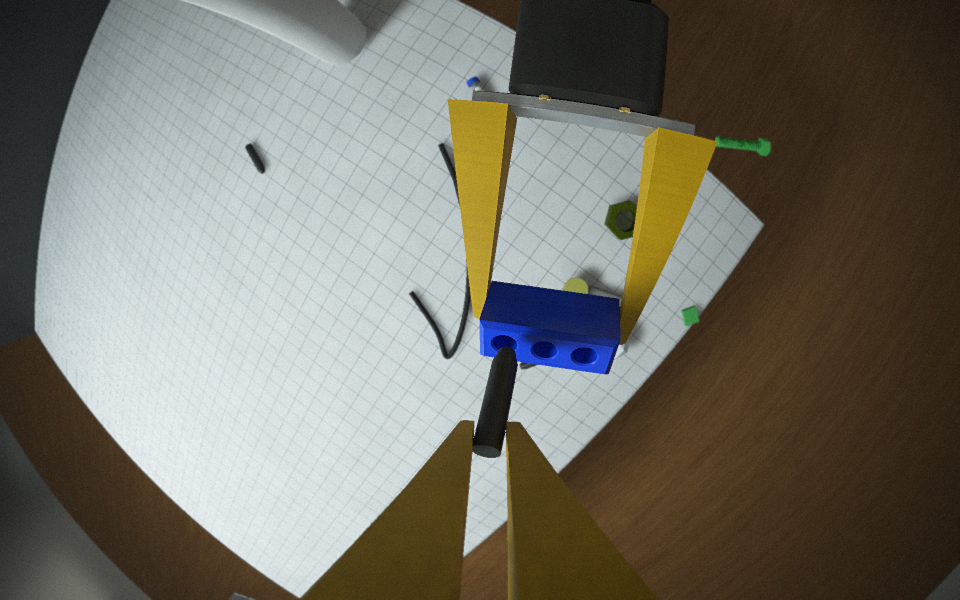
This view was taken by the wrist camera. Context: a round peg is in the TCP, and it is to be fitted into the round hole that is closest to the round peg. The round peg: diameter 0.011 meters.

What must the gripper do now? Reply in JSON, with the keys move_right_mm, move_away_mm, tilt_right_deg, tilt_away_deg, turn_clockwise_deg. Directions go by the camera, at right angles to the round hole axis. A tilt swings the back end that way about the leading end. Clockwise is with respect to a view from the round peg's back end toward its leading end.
{"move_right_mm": -1.9, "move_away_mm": 5.7, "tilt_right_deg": -2, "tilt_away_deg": -2, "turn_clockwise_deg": 0}
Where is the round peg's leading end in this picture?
[507, 351]
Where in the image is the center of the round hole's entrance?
[504, 344]
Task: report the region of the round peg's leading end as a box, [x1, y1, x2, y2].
[499, 346, 515, 356]
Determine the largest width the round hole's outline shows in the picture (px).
25 px
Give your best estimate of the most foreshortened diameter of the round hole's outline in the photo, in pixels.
16 px
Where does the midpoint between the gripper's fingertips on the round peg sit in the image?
[490, 426]
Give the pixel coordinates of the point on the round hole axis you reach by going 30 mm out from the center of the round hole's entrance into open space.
[490, 399]
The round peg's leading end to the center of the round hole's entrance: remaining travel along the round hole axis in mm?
8.2 mm
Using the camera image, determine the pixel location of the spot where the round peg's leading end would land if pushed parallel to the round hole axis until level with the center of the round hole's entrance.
[510, 337]
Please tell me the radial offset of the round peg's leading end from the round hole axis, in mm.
6.0 mm
